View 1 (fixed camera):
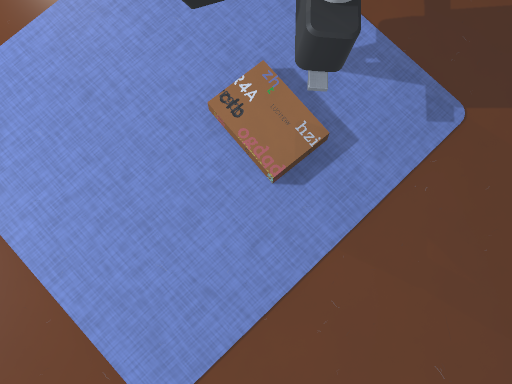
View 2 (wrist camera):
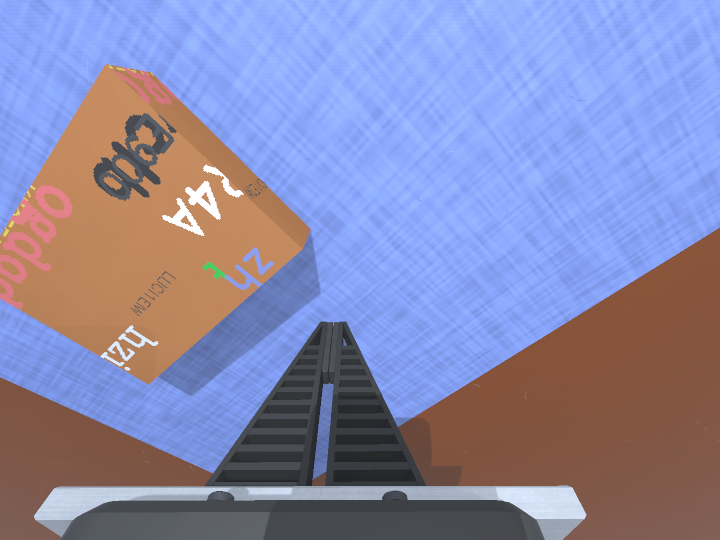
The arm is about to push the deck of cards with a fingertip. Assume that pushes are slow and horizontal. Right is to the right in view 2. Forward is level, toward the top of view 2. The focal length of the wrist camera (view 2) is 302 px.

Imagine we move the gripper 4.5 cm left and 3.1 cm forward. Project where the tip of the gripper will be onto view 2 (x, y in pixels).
[198, 256]

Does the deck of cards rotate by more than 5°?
Yes

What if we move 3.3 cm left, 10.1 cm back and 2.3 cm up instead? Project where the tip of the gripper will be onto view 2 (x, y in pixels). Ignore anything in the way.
[271, 524]
